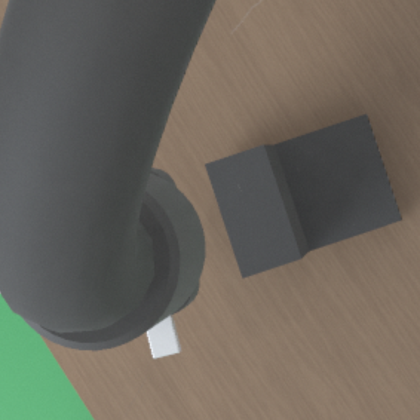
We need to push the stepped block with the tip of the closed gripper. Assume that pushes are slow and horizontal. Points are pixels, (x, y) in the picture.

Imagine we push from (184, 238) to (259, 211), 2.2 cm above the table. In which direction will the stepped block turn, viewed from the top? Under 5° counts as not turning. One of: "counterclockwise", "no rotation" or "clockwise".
no rotation
